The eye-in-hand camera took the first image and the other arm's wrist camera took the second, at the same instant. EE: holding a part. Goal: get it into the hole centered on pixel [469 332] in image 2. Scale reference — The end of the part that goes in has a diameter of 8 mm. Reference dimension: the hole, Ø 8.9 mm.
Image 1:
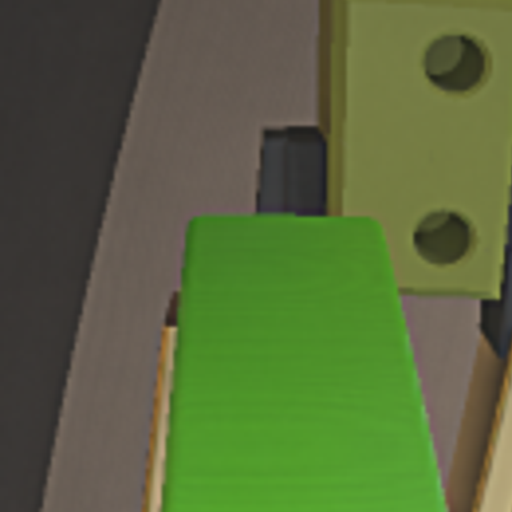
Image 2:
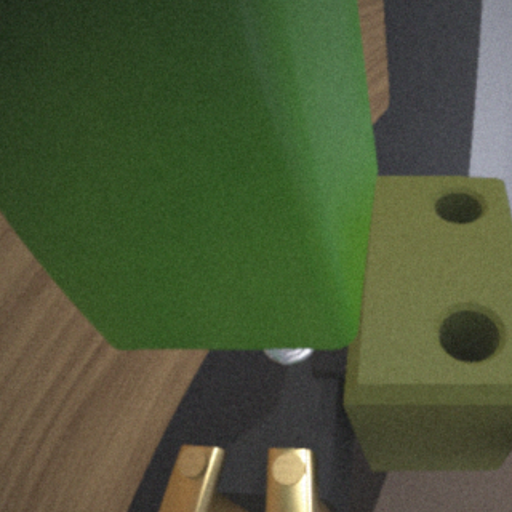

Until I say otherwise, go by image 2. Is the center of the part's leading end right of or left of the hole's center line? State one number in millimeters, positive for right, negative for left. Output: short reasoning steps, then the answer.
Tip at (291, 340), hole at (469, 332)
Gap along the axis ≈ 2.4 mm
Pushed straight in, it lands at (296, 349)
Its miss has a component of 176.7 px left
Scale that way ≈ 7.15 px/mm
Offset = 176.7 / 7.15 = 24.7 mm
Answer: -24.7
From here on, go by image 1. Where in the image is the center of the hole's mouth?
(443, 240)
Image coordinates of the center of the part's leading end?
(280, 259)
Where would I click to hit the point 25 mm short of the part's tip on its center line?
(284, 319)
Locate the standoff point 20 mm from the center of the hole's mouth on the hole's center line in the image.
(466, 284)
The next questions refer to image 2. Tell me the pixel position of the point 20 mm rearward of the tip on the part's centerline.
(244, 237)
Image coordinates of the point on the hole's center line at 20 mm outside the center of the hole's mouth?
(488, 229)
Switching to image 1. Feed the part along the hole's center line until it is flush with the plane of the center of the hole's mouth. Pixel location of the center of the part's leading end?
(280, 254)
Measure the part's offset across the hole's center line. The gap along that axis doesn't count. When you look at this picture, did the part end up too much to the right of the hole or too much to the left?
left
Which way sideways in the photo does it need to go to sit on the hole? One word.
right
